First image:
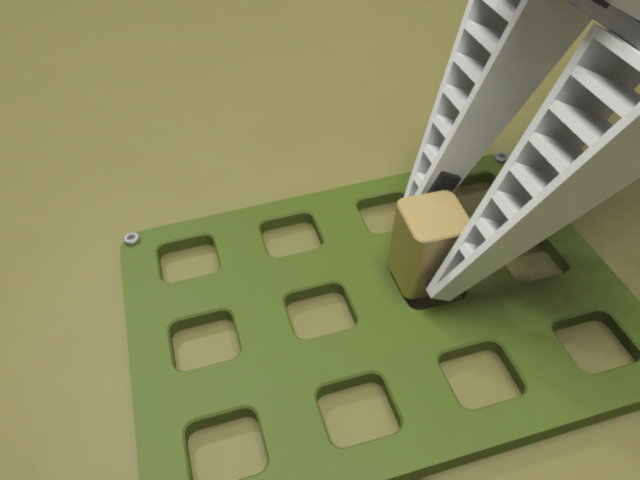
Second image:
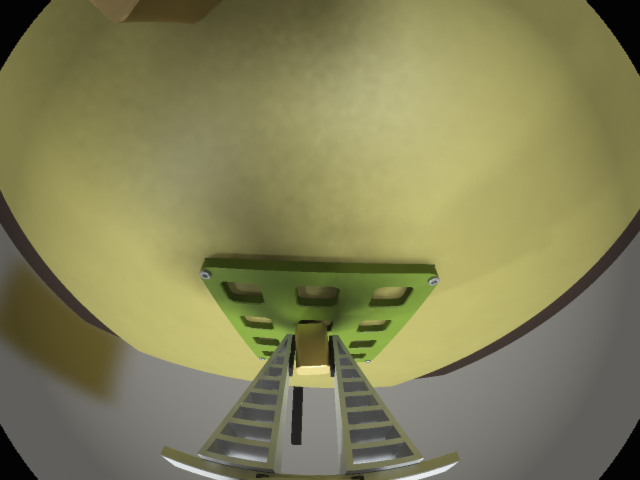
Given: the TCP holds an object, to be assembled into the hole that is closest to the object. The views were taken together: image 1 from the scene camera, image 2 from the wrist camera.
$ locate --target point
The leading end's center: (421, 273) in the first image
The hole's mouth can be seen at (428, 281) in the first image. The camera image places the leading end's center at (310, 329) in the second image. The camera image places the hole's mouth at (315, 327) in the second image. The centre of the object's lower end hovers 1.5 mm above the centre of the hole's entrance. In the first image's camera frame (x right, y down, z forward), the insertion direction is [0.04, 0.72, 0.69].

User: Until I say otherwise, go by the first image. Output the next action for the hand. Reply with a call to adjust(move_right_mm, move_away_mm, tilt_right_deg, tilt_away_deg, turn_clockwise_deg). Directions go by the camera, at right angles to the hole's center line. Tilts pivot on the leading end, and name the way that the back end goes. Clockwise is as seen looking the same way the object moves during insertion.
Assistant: adjust(3.1, -2.4, -5, 3, 0)
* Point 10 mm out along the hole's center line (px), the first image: (430, 263)
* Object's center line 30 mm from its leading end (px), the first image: (434, 218)
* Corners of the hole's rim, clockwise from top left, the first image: (389, 267), (444, 254), (470, 295), (412, 310)
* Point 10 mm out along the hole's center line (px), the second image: (315, 339)
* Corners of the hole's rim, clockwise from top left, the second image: (299, 320), (332, 321), (330, 332), (300, 332)
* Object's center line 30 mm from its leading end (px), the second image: (313, 368)
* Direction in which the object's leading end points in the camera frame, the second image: [-0.07, -0.70, 0.71]
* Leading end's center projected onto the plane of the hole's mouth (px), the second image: (310, 327)
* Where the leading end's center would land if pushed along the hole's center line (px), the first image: (421, 275)
